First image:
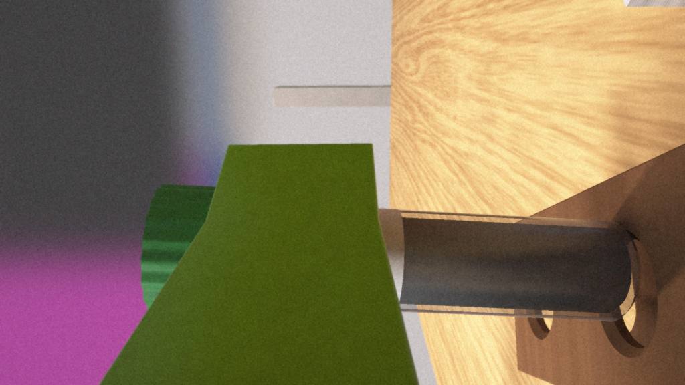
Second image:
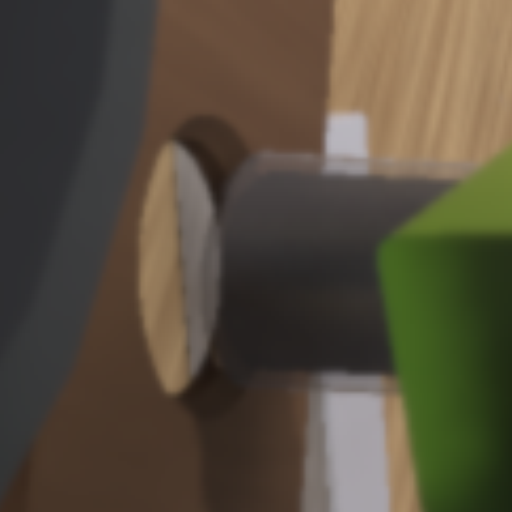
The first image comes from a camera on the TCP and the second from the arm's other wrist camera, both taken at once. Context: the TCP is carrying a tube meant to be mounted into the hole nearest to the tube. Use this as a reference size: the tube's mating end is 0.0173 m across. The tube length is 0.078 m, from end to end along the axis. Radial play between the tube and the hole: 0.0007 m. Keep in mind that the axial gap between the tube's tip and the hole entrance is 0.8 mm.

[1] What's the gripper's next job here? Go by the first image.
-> Tilt the tube's back end 3° down in the image and 4° away from the camera, pivoting on its tip. Move the tube 3.6 mm down in the image and 0.6 mm towards the camera. Then push it straight in.
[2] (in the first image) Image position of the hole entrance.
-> [622, 291]
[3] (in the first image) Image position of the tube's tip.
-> [614, 270]
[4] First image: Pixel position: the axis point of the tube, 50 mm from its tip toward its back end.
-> [327, 256]
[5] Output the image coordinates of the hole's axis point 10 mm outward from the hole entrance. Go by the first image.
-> [564, 292]
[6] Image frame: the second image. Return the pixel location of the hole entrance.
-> [211, 266]
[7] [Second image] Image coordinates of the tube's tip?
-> [244, 268]
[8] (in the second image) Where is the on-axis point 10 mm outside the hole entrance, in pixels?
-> [349, 262]
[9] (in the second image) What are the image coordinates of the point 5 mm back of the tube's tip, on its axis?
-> [311, 271]
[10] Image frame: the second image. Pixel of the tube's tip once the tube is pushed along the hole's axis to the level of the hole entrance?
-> [233, 268]
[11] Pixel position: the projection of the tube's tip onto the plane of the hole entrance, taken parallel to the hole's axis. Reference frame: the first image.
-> [619, 270]
